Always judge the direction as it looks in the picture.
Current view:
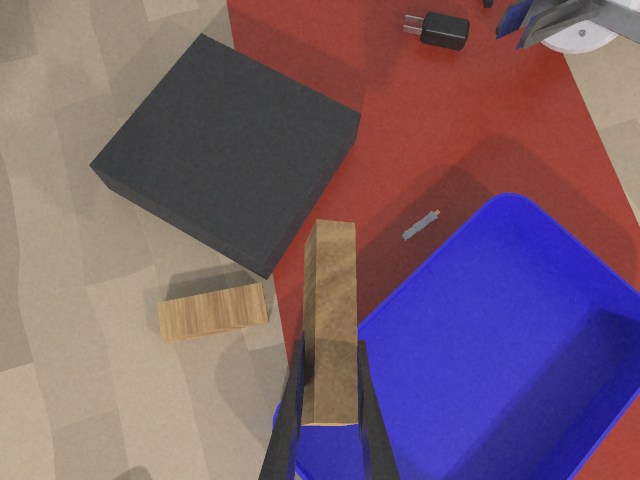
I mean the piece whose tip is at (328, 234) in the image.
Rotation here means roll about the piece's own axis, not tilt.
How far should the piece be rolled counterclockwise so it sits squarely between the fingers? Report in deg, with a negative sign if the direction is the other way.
12.7
